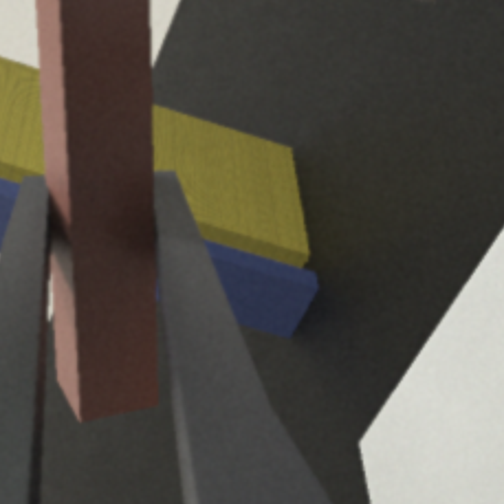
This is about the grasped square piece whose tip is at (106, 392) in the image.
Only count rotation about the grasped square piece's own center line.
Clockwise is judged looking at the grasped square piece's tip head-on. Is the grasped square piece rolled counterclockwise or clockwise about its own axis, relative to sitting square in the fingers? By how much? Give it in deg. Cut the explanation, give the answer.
17° clockwise
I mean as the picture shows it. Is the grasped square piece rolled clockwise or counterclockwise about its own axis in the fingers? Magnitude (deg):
17° counterclockwise
